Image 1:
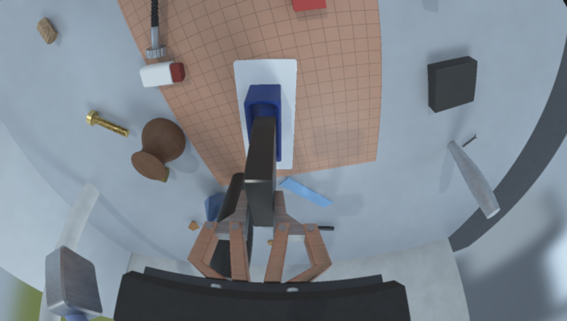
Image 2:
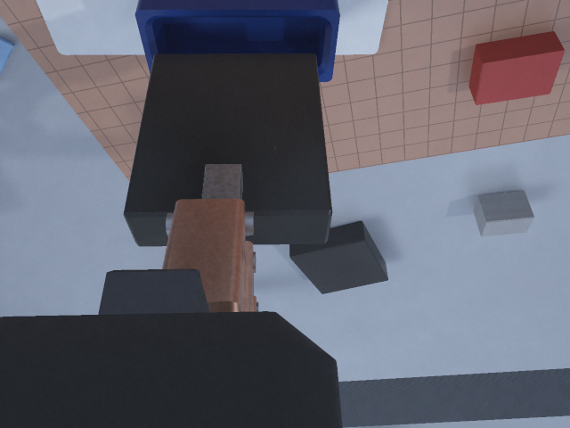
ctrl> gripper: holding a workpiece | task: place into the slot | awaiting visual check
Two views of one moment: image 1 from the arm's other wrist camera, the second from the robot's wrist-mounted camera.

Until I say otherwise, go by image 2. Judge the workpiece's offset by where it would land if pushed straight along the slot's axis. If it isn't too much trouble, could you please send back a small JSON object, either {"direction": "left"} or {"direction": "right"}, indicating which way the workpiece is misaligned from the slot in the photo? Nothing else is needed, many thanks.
{"direction": "left"}
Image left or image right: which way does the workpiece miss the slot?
Image left
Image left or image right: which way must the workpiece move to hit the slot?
Image right
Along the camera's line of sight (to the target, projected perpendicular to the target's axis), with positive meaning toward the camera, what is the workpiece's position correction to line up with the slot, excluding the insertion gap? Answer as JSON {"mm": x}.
{"mm": 2.3}
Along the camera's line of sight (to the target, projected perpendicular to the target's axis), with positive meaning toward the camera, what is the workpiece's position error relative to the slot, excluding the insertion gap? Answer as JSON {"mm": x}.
{"mm": -2.3}
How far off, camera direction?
2.3 mm too far from the camera.
